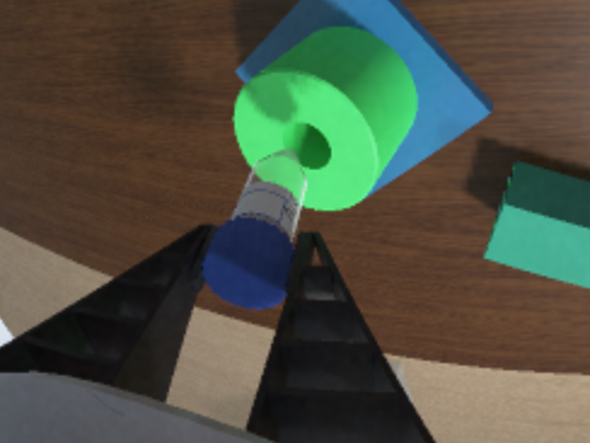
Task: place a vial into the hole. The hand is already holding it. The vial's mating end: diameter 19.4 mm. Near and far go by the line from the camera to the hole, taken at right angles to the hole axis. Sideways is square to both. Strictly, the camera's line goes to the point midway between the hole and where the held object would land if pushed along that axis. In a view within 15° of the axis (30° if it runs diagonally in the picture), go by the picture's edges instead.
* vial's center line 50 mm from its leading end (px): (257, 241)
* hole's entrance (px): (306, 146)
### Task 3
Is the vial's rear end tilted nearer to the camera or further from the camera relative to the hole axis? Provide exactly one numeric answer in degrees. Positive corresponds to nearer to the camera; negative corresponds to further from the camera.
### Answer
14
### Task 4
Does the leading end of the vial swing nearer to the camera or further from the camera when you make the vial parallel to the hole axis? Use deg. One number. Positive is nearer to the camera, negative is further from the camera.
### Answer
14
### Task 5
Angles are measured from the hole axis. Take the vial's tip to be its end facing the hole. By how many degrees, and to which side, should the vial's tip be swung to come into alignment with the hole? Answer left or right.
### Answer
13 degrees, right
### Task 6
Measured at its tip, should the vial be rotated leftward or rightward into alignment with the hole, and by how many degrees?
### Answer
Rightward, 13°
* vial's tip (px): (288, 152)
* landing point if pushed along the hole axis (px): (306, 133)
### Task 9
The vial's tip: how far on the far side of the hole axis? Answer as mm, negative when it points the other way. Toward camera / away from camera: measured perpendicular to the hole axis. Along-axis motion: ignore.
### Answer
-5.1
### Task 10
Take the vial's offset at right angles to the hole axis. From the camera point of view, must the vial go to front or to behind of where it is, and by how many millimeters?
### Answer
To behind, 5.1 mm
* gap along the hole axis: 14.6 mm
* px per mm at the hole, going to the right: 2.5
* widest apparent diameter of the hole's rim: 56 px
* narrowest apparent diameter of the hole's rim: 40 px
